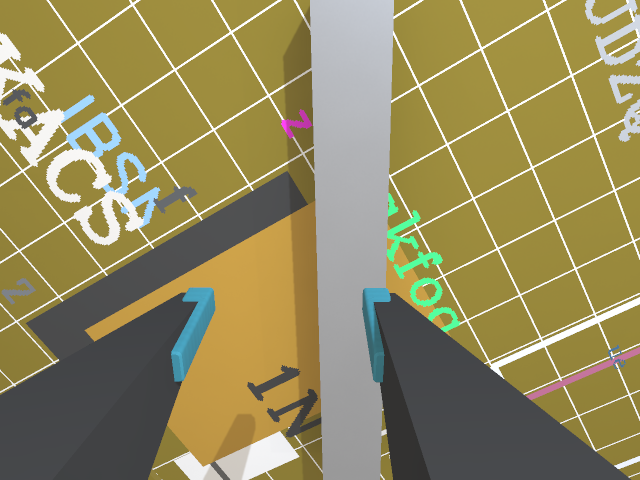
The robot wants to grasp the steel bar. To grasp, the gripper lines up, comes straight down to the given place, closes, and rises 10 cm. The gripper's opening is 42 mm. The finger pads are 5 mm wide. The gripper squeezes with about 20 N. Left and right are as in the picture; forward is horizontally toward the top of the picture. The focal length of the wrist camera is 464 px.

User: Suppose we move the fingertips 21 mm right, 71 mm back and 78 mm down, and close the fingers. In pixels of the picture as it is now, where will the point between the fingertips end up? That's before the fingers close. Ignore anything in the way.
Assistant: (346, 353)

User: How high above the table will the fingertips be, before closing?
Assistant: 10 mm

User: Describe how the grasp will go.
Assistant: It swings in the fingers, since they grip too far from its center of mass.

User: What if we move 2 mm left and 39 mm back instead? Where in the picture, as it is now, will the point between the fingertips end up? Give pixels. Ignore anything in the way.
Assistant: (284, 409)

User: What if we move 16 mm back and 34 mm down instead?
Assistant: (296, 294)

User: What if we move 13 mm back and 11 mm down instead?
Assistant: (292, 319)

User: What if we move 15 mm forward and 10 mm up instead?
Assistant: (284, 266)
